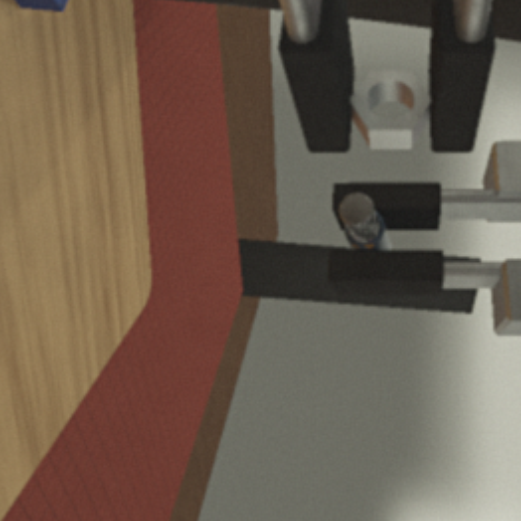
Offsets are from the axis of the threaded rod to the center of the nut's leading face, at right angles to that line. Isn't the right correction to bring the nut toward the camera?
Yes
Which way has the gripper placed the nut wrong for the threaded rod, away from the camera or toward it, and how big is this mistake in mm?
Away from the camera, 4.9 mm.
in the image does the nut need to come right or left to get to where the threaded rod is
left
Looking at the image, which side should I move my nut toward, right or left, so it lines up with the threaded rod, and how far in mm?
Left, 12.1 mm
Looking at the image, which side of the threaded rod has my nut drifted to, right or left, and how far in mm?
Right, 12.1 mm
